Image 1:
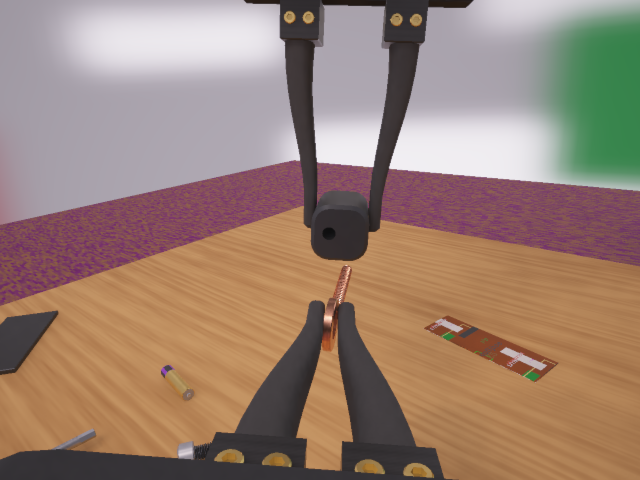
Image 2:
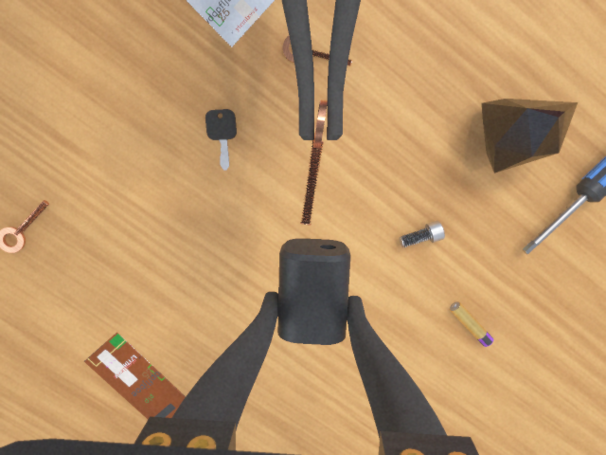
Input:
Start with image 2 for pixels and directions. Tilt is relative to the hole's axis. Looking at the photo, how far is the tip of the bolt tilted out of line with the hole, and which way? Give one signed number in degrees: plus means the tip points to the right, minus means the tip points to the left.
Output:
-6°
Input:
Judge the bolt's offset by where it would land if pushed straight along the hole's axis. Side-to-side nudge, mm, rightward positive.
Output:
9.3 mm
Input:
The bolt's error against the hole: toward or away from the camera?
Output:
Away
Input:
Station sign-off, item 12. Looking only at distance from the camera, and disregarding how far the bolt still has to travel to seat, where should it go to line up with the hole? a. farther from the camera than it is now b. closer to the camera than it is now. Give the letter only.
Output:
b
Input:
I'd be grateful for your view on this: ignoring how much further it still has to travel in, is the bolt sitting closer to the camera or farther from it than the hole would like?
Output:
farther
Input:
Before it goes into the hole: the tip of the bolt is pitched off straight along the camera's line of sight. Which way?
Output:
Toward the lens
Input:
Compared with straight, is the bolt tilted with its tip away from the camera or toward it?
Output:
It's tilted with its tip toward the camera.
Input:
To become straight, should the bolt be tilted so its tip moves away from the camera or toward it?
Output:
It should be tilted so its tip moves away from the camera.
